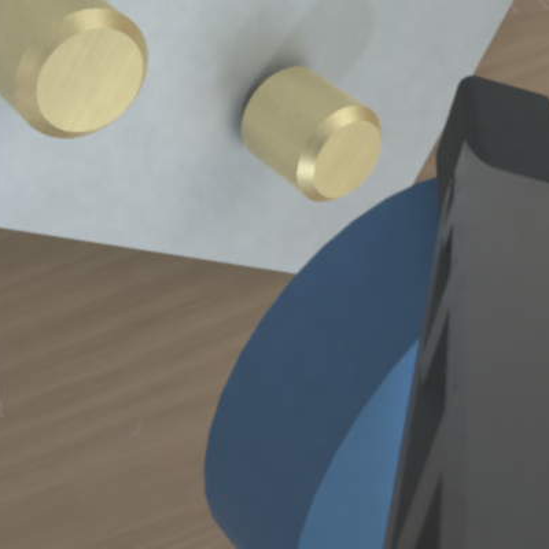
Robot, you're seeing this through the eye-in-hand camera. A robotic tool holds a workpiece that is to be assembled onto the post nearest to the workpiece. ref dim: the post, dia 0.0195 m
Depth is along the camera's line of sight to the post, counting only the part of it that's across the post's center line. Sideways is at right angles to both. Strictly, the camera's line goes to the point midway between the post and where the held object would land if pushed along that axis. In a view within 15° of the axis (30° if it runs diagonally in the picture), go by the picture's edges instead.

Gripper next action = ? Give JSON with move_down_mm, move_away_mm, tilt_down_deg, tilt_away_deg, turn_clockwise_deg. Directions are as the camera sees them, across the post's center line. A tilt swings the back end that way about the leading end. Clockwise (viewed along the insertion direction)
{"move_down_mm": -2.1, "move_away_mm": -9.1, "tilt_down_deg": 0, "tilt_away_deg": 0, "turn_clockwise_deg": 0}

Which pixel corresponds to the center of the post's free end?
(91, 80)

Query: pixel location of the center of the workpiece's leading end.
(387, 362)

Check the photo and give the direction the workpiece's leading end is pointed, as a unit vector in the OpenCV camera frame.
[-0.68, -0.40, 0.62]

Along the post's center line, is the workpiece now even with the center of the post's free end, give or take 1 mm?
No

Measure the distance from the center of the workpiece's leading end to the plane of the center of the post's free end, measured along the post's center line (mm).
57.5 mm

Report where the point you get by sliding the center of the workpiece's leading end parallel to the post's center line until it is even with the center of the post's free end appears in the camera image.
(119, 125)
